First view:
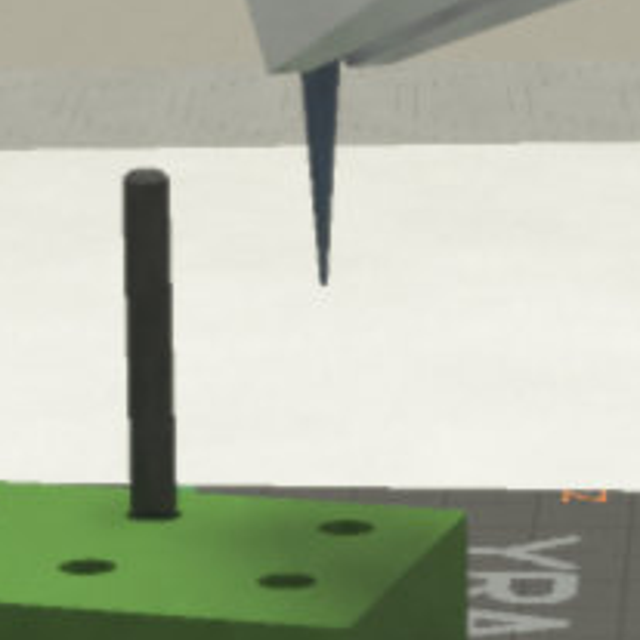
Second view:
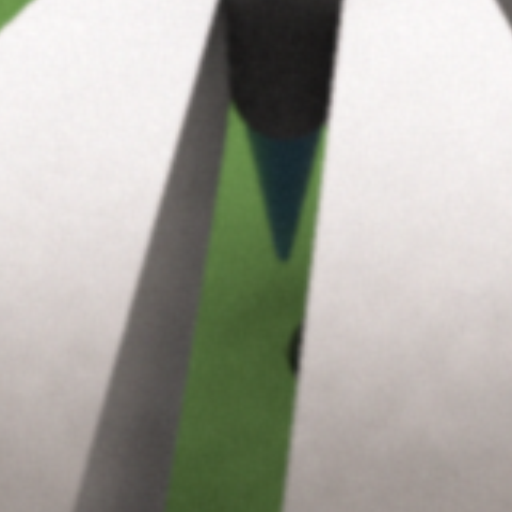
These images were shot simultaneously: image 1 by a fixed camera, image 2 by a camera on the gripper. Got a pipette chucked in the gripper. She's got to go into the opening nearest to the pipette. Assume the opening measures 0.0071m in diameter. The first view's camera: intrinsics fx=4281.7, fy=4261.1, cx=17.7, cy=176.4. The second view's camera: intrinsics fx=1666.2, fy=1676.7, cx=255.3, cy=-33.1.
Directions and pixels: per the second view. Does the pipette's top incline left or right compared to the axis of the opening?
Right
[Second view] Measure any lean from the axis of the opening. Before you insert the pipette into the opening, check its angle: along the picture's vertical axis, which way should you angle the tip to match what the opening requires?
Up
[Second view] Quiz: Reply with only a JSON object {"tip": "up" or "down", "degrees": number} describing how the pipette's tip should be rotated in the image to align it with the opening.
{"tip": "up", "degrees": 3}
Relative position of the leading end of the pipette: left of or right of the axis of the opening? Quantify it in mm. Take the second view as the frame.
Left, 2.6 mm
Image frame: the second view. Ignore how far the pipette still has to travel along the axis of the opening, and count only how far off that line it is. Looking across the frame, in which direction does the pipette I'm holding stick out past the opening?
To the left.
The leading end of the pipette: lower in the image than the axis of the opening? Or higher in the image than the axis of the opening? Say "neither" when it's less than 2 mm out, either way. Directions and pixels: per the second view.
neither
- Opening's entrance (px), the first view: (345,527)
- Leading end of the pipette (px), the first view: (323,286)
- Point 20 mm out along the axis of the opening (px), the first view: (343,368)
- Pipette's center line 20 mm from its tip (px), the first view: (320,121)
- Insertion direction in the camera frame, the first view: [0.03, 0.98, 0.18]
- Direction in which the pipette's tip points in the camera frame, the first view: [0.03, 0.99, 0.12]
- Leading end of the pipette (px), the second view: (283,255)
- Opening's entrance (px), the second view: (327,353)
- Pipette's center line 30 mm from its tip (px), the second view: (284,80)
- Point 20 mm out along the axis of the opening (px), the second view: (323,296)
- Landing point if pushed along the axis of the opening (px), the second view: (297,349)
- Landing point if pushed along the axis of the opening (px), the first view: (327,531)
